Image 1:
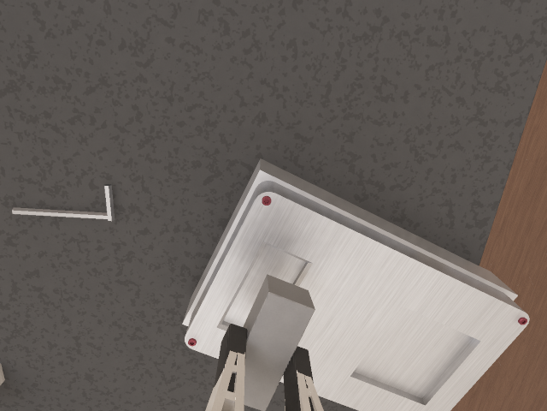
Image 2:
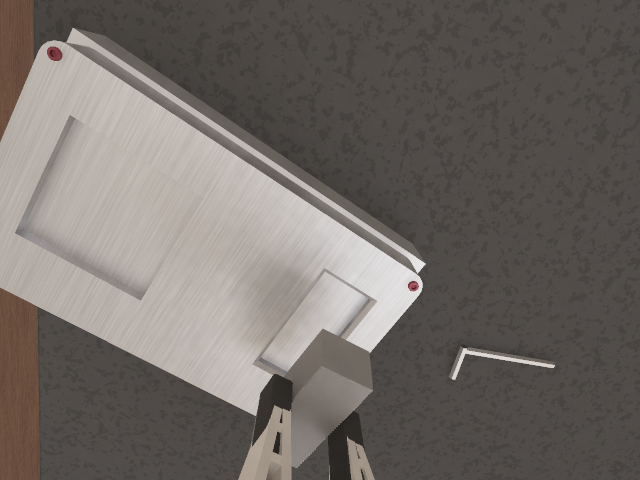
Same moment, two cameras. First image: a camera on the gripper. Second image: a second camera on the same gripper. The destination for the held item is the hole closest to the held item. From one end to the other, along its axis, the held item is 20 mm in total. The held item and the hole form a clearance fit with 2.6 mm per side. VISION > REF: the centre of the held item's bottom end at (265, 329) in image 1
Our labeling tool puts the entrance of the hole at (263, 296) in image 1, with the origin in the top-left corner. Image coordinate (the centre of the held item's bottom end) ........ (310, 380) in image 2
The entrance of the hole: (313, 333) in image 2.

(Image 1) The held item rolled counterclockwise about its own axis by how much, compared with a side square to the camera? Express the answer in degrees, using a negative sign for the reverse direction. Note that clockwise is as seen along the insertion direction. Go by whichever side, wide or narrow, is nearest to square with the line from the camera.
-27
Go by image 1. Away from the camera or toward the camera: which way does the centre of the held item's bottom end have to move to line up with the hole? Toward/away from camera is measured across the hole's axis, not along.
Away
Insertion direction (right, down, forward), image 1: [-0.03, -0.36, 0.93]
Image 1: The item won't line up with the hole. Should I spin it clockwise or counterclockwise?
Spin it 3° clockwise.
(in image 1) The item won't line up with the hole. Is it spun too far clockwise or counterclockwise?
It's spun 3° too far counterclockwise.
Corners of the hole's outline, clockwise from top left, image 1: (265, 245), (308, 264), (261, 341), (220, 326)
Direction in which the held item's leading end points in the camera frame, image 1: [-0.06, -0.21, 0.98]
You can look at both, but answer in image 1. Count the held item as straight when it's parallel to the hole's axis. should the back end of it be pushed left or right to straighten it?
left
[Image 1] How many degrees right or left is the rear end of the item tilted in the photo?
2° right.
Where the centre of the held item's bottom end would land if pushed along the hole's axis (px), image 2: (310, 337)
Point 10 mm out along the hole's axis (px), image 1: (263, 306)
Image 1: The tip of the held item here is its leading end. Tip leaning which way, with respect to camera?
Away from the camera.
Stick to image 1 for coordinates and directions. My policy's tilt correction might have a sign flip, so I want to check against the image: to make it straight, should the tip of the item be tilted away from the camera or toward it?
The tip should be tilted toward the camera.
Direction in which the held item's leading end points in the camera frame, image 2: [0.03, -0.49, 0.87]
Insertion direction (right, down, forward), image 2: [-0.03, -0.36, 0.93]
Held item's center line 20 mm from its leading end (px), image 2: (307, 421)
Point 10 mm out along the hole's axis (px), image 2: (313, 345)
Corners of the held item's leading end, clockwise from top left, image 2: (323, 328), (367, 351), (299, 425), (259, 407)
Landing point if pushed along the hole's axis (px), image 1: (265, 292)
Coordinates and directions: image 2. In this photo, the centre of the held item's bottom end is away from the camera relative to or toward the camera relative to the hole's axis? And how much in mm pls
Away, 2.4 mm
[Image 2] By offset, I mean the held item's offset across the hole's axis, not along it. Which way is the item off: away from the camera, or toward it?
away
